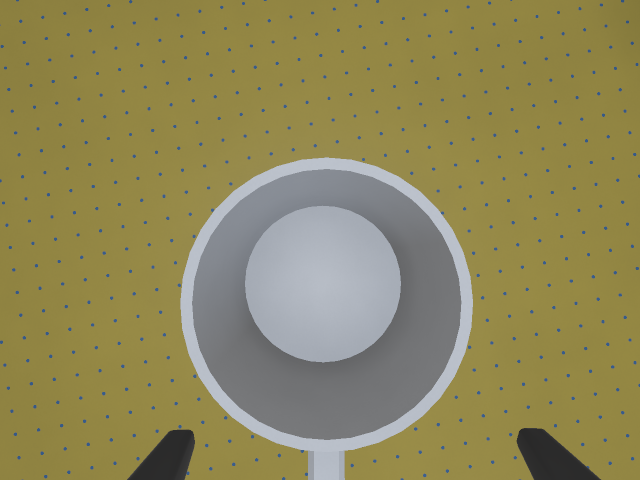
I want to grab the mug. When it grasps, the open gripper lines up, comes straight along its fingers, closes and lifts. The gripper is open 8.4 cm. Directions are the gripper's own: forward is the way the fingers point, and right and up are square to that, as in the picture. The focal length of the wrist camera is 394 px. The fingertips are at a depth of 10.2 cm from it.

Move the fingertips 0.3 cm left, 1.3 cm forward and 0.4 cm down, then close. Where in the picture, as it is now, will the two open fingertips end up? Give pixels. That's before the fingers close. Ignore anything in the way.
[197, 409] and [483, 408]

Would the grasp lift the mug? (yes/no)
no

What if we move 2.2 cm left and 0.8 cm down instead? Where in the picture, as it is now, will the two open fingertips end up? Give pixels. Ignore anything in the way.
[114, 459] and [429, 458]

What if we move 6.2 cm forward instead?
[238, 307] and [445, 307]

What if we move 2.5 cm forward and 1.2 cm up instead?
[213, 341] and [487, 340]

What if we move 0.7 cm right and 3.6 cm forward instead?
[244, 348] and [488, 347]

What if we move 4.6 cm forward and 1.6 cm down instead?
[234, 366] and [452, 365]

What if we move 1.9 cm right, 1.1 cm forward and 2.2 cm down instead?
[276, 459] and [548, 457]
